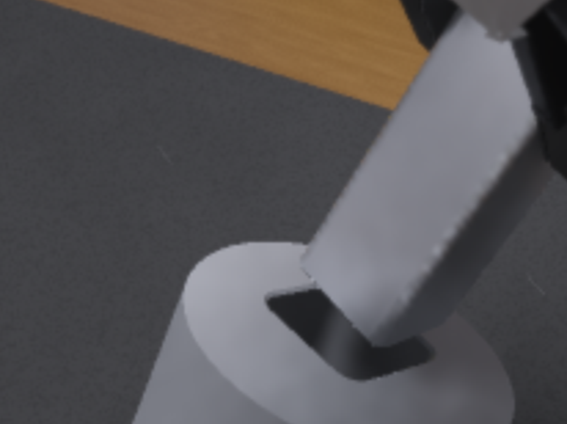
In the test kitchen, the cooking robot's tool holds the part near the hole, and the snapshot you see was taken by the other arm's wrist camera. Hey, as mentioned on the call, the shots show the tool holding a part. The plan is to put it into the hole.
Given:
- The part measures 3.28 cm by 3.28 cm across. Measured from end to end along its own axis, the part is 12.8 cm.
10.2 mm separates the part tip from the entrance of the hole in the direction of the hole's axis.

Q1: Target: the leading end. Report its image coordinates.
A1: (372, 293)
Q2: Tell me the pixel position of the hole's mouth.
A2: (351, 326)
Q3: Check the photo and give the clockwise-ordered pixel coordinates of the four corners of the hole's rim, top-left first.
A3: (258, 296), (351, 278), (440, 355), (351, 382)
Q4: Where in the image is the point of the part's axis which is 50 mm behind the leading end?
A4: (473, 147)
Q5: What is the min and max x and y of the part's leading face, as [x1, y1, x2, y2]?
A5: [297, 245, 443, 349]
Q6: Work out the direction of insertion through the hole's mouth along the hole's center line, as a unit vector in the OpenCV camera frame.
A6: [-0.40, 0.84, 0.36]
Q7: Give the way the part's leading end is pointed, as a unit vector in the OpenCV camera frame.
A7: [-0.52, 0.73, 0.44]
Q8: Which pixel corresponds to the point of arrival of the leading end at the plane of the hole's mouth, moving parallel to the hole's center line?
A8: (357, 325)
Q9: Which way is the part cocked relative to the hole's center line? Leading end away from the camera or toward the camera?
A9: Away
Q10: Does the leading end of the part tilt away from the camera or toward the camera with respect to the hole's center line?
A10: Away
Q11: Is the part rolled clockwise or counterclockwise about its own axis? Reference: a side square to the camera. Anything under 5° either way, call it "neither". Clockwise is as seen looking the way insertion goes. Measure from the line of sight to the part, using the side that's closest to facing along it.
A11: Clockwise
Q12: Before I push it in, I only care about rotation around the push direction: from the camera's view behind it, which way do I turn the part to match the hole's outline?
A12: Clockwise
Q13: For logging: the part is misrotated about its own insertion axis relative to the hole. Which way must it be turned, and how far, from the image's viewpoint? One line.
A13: clockwise 4 degrees
